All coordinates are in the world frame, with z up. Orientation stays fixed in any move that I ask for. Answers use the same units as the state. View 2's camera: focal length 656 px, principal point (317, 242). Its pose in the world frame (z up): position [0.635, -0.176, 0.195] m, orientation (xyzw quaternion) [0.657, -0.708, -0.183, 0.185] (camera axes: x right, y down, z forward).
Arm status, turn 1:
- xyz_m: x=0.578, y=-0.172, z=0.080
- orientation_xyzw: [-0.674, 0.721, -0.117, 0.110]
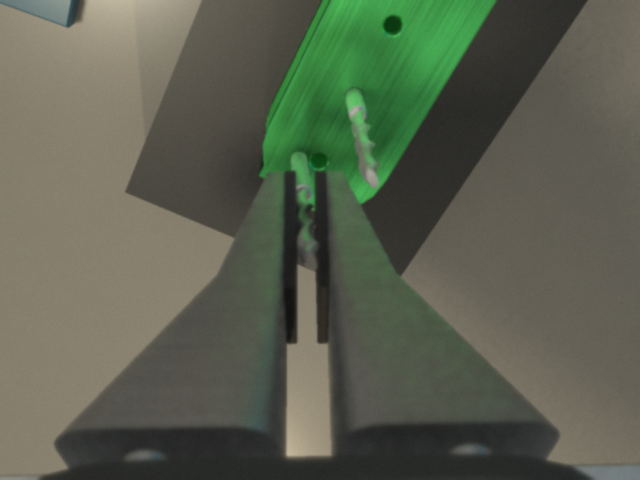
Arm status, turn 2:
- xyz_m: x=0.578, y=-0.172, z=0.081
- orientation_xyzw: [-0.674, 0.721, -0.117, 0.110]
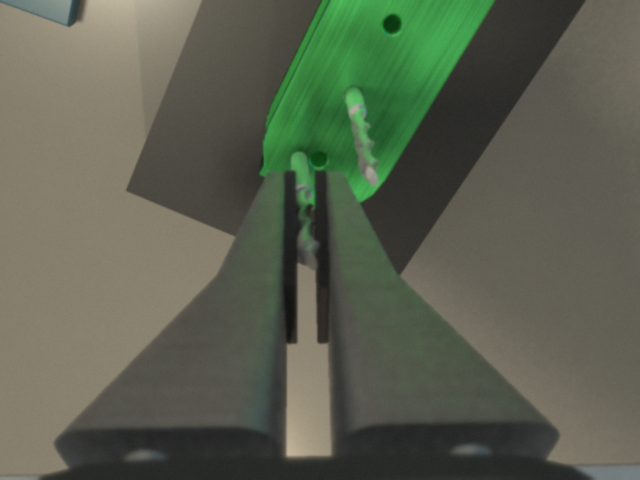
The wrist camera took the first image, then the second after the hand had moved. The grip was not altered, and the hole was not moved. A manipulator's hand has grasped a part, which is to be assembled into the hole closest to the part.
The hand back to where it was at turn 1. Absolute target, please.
x=0.578, y=-0.172, z=0.080
